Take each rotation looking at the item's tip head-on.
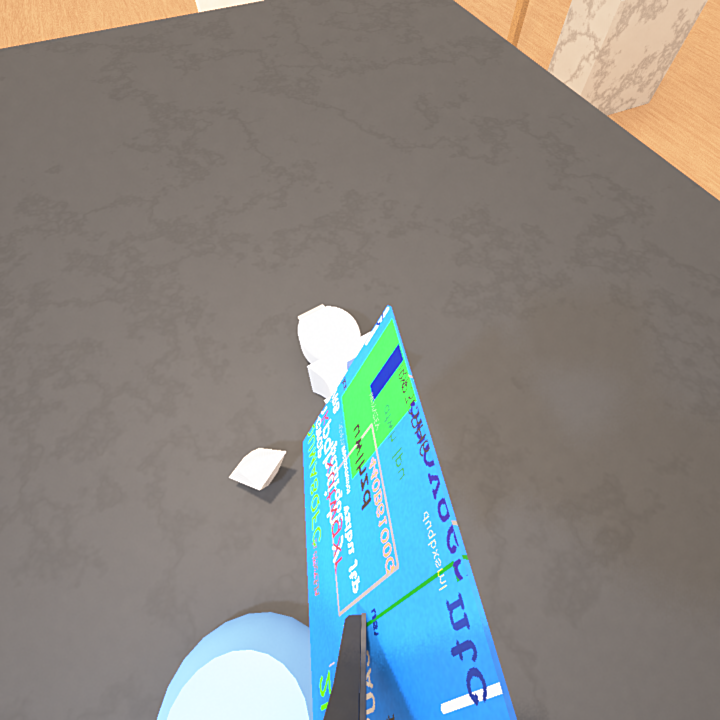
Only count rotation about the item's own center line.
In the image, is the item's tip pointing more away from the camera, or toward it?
Away
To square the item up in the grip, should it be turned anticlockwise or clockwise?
Clockwise
